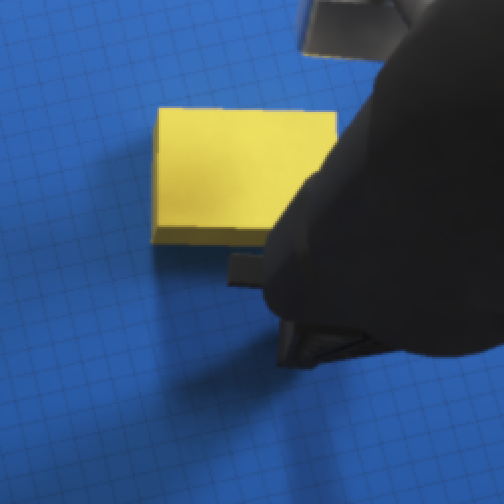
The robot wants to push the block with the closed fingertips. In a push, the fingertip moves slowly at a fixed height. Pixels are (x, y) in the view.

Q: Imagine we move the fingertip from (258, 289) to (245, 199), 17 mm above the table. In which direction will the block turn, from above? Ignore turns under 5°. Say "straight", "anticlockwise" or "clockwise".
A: straight
